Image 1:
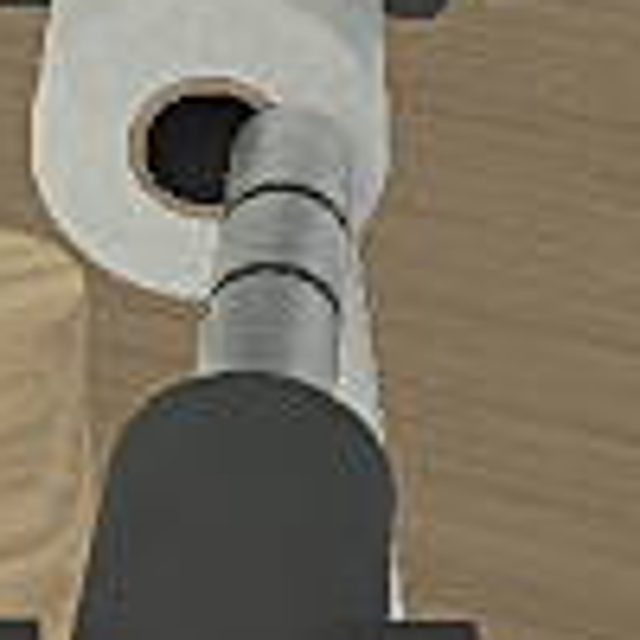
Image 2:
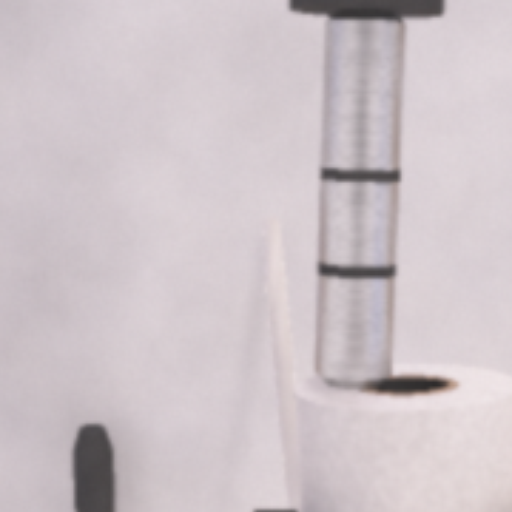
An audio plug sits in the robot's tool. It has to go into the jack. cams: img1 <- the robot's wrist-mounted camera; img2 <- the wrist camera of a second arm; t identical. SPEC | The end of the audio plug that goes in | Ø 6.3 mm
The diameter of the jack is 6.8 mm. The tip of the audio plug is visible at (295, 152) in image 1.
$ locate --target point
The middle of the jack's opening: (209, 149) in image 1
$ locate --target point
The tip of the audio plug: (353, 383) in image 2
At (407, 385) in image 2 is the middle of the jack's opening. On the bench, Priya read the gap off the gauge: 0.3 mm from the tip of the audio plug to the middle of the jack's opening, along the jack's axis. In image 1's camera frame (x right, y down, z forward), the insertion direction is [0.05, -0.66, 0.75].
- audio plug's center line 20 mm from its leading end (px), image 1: (267, 362)
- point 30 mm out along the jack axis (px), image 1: (189, 501)
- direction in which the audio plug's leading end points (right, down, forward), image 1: [0.12, -0.65, 0.75]
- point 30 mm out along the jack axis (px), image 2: (399, 14)
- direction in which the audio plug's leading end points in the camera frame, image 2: [-0.04, 0.94, 0.33]
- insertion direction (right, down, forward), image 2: [0.02, 0.95, 0.31]
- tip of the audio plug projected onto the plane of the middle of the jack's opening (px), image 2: (353, 386)
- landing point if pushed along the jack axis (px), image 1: (295, 149)
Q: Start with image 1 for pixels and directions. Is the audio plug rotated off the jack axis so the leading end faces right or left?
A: right
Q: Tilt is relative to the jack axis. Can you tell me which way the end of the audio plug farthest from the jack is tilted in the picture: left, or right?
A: Left
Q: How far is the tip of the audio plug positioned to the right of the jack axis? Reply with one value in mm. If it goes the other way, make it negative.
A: 4.4
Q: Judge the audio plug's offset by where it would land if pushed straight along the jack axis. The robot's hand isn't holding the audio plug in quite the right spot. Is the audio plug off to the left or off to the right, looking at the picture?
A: It's off to the right.
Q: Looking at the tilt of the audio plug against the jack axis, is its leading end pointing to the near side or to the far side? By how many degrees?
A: far side, 1 degree
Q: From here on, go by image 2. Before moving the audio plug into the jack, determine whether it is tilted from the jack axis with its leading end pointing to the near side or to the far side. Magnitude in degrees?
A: far side, 1 degree
